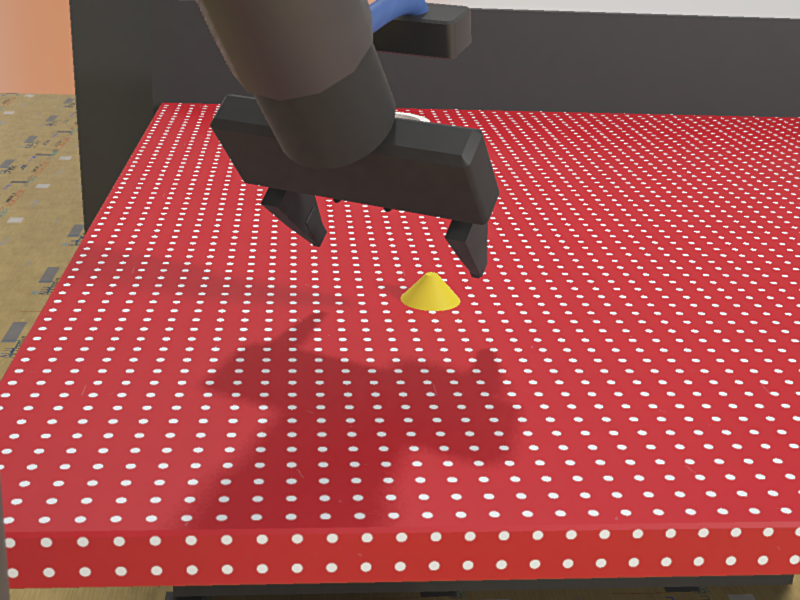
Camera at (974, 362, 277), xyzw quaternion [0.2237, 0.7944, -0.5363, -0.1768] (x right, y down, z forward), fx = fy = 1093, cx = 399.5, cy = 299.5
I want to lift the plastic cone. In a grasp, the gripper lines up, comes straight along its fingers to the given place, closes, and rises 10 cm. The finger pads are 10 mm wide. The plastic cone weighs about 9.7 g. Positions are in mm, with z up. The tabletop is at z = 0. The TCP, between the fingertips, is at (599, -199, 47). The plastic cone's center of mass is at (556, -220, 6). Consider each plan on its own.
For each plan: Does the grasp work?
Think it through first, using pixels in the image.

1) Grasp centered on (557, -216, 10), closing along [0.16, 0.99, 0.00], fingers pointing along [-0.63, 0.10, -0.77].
Open fingertips: (400, 263) and (467, 316)
Their height above the table: 10 mm
Way in: clear.
The fingers overlap it by 9 mm from their tips.
They meet a corner or a slope.
That's too steep for friction to hold.
Answer: No

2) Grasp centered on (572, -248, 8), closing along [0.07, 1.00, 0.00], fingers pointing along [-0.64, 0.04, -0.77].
Open fingertips: (354, 256) and (428, 306)
Their height above the table: 8 mm
Way in: clear.
Between the pads: nothing. They close 3 mm short of it.
Answer: No
